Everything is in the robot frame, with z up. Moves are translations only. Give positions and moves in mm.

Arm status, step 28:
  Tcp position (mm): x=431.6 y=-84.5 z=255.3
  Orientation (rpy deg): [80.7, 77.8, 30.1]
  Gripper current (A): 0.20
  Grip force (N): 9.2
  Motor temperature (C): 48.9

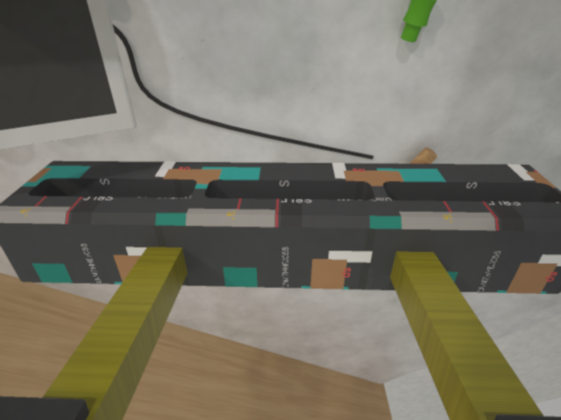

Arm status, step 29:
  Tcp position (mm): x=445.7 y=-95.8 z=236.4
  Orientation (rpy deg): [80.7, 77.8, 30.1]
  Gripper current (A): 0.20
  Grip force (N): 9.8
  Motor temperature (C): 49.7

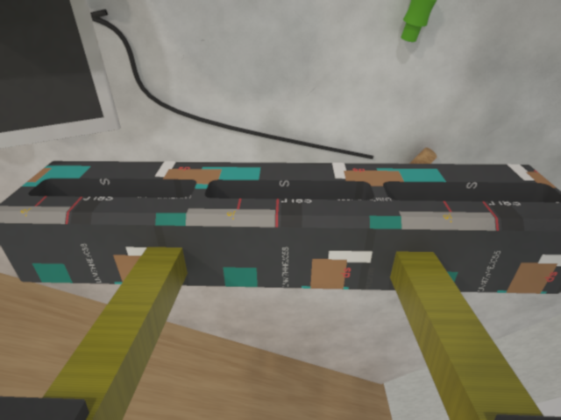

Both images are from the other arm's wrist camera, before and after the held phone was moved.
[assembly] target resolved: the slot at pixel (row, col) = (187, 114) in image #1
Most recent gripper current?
0.20 A
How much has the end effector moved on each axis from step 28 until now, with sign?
x=14.1 y=-11.3 z=-18.9
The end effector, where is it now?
x=445.7 y=-95.8 z=236.4
